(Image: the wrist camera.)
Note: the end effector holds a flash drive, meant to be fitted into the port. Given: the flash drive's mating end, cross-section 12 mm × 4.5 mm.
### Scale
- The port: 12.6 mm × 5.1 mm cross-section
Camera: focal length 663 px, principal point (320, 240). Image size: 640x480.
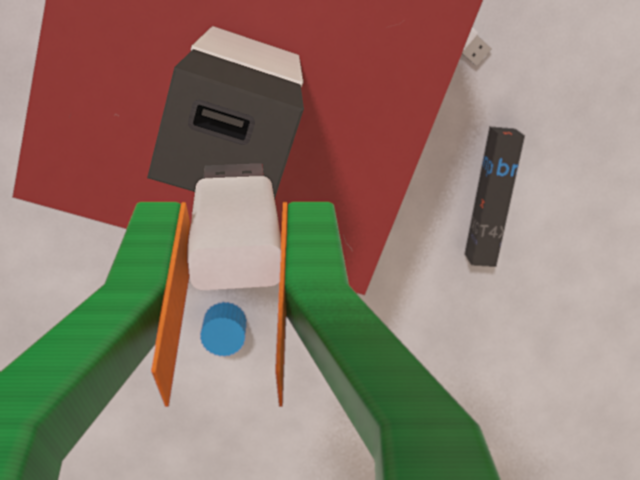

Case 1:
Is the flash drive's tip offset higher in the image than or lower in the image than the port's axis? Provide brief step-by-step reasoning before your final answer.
Tip at (234, 174), port at (221, 122)
Gap along the axis ≈ 19.5 mm
Pushed straight in, it lands at (239, 149)
Its miss has a component of 27.3 px down in the image
Scale that way ≈ 4.19 px/mm
Offset = 27.3 / 4.19 = 6.5 mm
Final answer: lower
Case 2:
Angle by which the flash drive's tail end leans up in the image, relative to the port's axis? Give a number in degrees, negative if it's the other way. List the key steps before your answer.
Tip at (234, 174)
30 mm back along its center line: (235, 231)
If it were straight, that would be at (221, 227)
The difference has a component of 4.1 px down in the image
At about 5.52 px/mm, that's 4.1 / 5.52 = 0.7 mm
Its tail end leans asin(0.7 / 30) = 1° that way, so its tip points up in the image
Final answer: -1
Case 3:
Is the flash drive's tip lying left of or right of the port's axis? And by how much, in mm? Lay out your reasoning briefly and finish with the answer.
Tip at (234, 174), port at (221, 122)
Gap along the axis ≈ 19.5 mm
Pushed straight in, it lands at (239, 149)
Its miss has a component of 16.8 px right
Scale that way ≈ 4.29 px/mm
Offset = 16.8 / 4.29 = 3.9 mm
Final answer: right, 3.9 mm
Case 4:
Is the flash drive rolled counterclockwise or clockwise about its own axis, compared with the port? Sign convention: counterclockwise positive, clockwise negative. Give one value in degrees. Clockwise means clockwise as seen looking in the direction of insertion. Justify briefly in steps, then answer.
Across its tip, its midline runs from (205, 175) to (262, 173)
Matched to the port, that would run from (205, 166) to (261, 181)
So it's rolled about 19° counterclockwise
Final answer: 19
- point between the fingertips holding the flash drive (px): (237, 223)
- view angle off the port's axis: 14°
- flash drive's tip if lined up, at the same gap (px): (213, 144)
